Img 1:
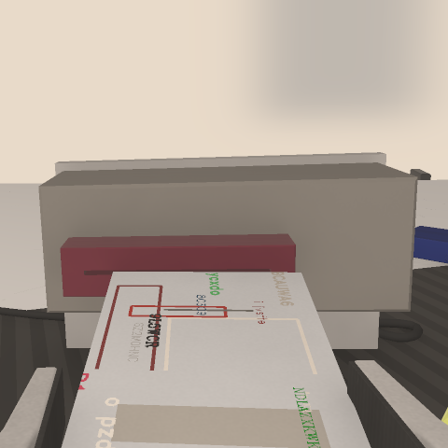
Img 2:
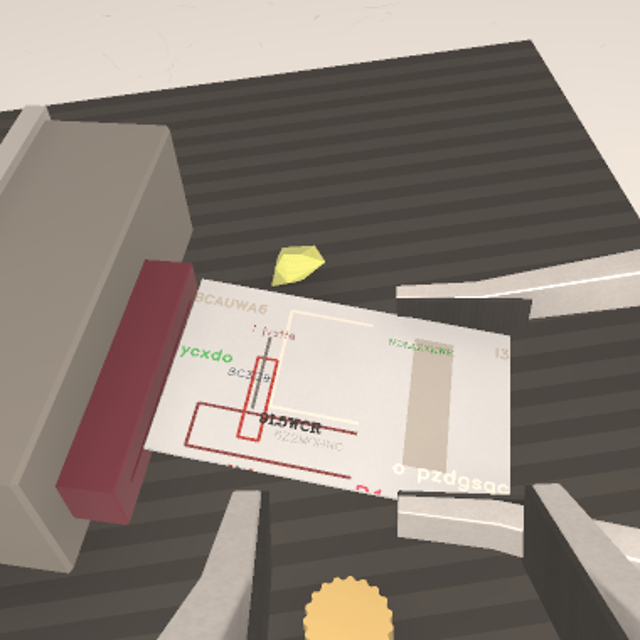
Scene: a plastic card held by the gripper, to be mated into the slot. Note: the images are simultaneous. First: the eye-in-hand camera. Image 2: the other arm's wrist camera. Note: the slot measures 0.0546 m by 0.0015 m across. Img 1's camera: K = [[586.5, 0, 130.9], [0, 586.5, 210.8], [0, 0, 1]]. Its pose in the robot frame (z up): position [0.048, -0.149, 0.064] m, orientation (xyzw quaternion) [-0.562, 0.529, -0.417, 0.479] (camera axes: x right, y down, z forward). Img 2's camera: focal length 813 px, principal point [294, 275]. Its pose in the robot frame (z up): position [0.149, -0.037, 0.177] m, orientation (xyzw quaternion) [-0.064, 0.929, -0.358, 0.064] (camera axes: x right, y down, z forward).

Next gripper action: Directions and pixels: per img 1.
Swing the plastic card's rear end 8 degrees closer to the camera, pivoting on its leading end. Shift the plastic card 8.5 mm left. Then guide it straight in.
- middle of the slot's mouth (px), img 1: [176, 271]
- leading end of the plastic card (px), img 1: [205, 273]
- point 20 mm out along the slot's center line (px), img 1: [174, 294]
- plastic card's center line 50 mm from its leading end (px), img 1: [210, 376]
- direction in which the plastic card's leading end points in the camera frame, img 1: [0.10, -0.34, 0.94]
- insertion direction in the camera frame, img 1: [0.09, -0.20, 0.98]
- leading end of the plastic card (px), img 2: [175, 356]
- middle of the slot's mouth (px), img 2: [163, 383]
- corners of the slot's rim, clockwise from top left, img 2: [189, 301], [190, 304], [132, 480], [131, 476]
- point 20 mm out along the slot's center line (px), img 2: [241, 391]
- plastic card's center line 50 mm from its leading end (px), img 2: [367, 393]
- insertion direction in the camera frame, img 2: [-0.98, -0.07, 0.17]
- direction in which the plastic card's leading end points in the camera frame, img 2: [-0.98, -0.18, 0.06]
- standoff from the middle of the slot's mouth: 0.7 mm
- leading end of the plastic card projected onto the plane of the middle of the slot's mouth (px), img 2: [172, 356]
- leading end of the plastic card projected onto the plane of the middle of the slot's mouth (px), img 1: [205, 272]
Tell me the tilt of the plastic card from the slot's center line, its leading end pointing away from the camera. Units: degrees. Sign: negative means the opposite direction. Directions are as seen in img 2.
-7
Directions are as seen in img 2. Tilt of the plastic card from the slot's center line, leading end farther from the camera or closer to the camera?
closer
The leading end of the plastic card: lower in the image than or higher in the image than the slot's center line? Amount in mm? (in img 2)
higher, 6.9 mm
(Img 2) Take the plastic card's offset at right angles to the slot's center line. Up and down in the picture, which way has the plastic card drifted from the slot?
Up
